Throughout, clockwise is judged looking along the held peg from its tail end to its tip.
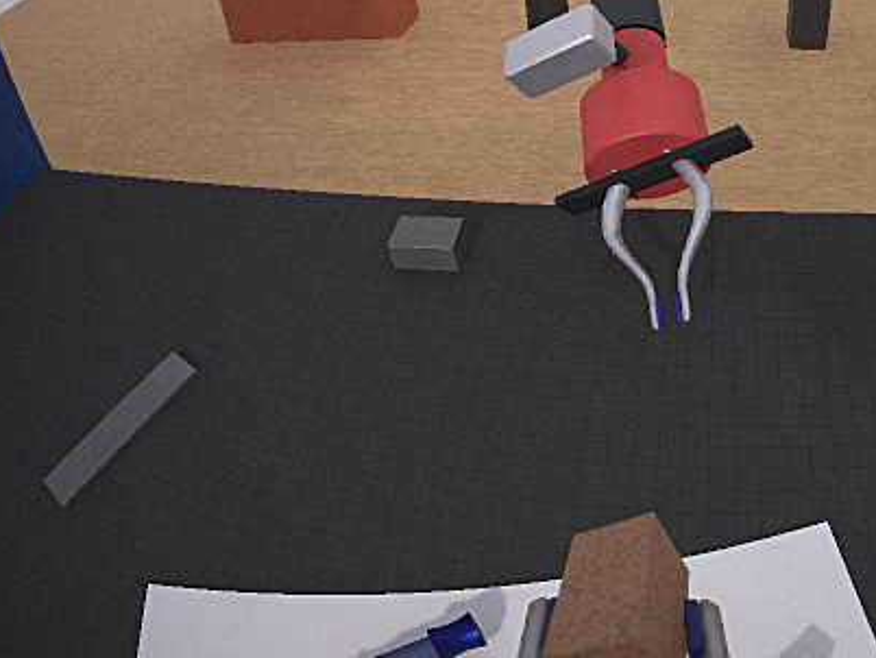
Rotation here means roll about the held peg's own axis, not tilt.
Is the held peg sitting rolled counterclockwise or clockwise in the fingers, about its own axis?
counterclockwise
